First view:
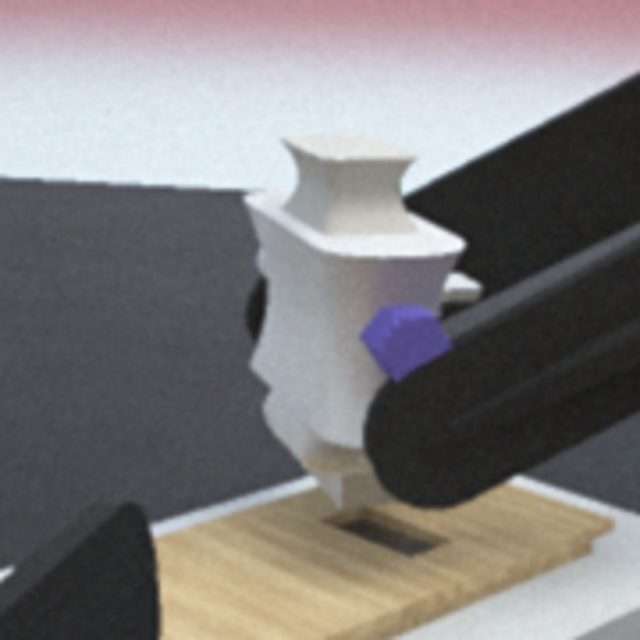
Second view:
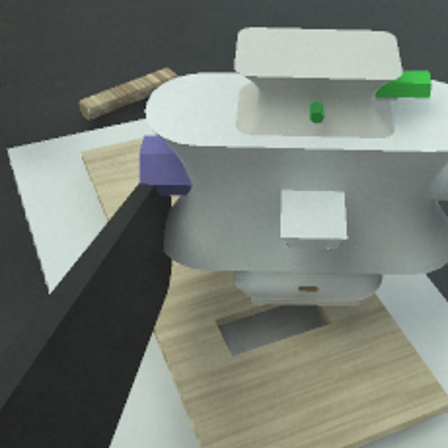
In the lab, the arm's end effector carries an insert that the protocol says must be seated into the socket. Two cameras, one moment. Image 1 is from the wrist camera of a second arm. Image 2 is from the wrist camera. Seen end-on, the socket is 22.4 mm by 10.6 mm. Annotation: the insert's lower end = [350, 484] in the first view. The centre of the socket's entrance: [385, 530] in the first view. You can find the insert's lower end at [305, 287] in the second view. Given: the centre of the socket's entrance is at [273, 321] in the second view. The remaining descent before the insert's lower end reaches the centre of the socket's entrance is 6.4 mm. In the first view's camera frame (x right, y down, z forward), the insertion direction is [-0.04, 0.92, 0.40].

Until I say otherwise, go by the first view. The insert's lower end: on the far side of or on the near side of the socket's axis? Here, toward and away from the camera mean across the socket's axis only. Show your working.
The first view: lower end at [350, 484], socket at [385, 530]
The second view: lower end at [305, 287], socket at [273, 321]
Let g be the gap along the axis, d the offset away from the first view's camera, and s the offset to the right in the first view
s ≈ -5.9 mm
In the first view it looks 7.7 mm out along the axis: 0.93 g + 0.37 d = 7.7
In the second view it looks 6.6 mm across the axis (right is positive): 0.94 d - 0.34 s = 6.6
Solving: g = 6.3 mm, d = 4.9 mm
So: far side
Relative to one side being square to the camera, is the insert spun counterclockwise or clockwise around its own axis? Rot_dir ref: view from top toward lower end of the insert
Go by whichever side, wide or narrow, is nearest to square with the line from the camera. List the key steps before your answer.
Across its lower end, its midline runs from [322, 487] to [377, 481]
Square to the camera, that would run from [320, 484] to [379, 484]
So it's rolled about 18° counterclockwise
So: counterclockwise
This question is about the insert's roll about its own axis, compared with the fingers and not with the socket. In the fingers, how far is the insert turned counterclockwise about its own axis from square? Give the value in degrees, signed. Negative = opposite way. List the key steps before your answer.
Across its lower end, its midline runs from [322, 487] to [377, 481]
Square in the fingers, that would run from [322, 487] to [377, 481]
So it's rolled about 0°
So: 0
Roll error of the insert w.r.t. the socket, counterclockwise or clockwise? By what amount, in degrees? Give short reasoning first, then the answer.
Across its lower end, its midline runs from [322, 487] to [377, 481]
Matched to the socket, that would run from [328, 491] to [371, 477]
So it's rolled about 25° clockwise
So: clockwise, 25 deg
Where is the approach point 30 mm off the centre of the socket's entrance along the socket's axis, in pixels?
[385, 356]
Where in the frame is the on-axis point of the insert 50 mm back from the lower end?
[347, 182]
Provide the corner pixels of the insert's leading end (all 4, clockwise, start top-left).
[303, 467], [358, 461], [399, 502], [341, 509]
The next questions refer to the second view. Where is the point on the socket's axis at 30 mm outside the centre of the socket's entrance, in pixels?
[274, 214]
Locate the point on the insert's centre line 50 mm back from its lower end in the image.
[316, 81]
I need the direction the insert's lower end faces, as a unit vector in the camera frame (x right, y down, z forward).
[-0.03, 0.76, 0.65]
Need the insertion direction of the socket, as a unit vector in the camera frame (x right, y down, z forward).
[-0.03, 0.76, 0.65]
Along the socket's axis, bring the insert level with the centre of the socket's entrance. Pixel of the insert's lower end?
[304, 308]
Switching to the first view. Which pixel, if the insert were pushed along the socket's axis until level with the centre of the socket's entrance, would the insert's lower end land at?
[350, 519]
